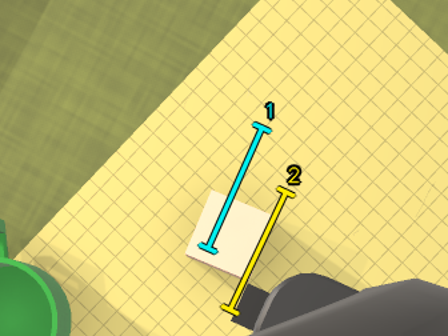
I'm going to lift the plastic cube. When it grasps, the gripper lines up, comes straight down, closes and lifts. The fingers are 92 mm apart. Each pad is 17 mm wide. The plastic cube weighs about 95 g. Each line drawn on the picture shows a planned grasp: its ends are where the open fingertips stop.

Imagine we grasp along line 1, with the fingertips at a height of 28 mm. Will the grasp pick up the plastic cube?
No.
